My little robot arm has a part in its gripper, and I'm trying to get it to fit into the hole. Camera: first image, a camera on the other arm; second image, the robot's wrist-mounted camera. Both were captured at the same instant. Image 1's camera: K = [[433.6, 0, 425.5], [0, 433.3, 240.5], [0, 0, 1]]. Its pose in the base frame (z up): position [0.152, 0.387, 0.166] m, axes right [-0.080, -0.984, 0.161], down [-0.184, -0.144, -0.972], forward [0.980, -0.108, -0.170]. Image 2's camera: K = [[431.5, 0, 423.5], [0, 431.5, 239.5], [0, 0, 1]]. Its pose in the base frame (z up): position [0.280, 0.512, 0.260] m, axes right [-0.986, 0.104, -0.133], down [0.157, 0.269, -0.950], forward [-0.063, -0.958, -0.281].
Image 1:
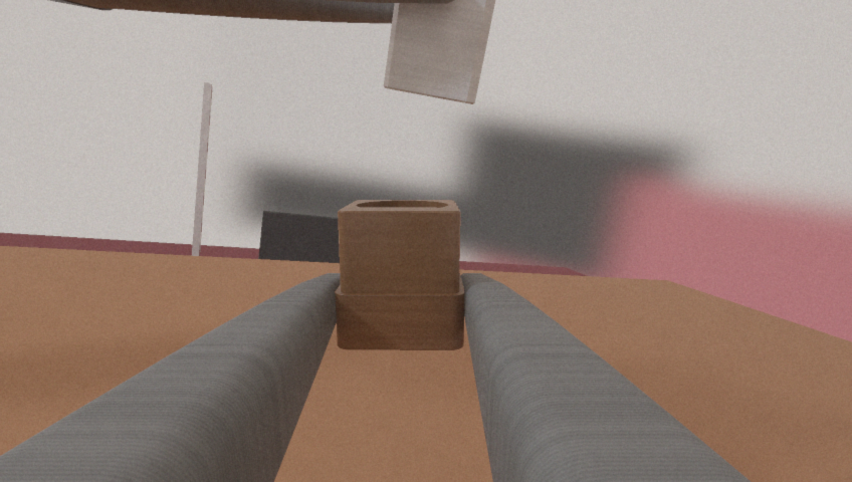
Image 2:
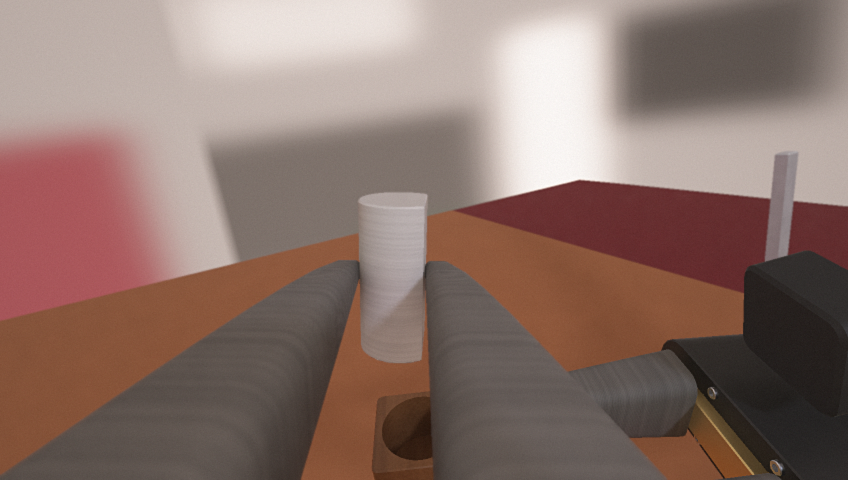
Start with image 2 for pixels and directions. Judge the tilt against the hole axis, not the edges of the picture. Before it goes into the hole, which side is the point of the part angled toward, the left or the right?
It's angled toward the left.

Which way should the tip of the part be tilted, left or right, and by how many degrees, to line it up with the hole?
Right, 9 degrees

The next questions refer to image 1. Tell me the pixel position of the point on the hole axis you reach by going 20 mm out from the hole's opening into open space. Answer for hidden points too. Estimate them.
(401, 136)

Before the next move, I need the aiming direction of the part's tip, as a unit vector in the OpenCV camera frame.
[-0.17, 0.93, 0.32]

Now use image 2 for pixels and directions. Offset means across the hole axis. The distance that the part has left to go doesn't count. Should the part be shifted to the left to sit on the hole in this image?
No

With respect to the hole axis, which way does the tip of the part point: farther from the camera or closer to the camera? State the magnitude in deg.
Closer, 9 degrees

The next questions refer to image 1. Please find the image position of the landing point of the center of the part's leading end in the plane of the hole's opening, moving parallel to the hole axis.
(428, 203)

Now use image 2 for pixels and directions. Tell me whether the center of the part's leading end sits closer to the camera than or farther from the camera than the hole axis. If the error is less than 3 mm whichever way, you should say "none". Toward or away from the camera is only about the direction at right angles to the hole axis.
Farther

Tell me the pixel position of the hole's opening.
(419, 425)

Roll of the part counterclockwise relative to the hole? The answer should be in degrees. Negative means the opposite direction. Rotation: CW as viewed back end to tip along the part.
-4

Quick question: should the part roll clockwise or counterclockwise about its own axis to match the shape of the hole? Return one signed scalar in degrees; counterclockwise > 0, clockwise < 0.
4

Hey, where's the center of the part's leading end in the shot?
(400, 343)

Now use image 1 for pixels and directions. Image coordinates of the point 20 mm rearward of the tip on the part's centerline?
(441, 21)

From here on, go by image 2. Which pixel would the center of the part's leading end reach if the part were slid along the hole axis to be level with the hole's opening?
(412, 409)

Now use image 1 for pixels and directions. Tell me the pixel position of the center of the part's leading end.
(429, 96)

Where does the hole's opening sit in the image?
(402, 204)

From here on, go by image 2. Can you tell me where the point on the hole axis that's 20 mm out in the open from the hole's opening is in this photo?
(412, 384)

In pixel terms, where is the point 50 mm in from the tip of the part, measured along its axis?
(401, 199)

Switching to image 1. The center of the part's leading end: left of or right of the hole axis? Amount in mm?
Right, 8.0 mm

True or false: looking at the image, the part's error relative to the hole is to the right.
True
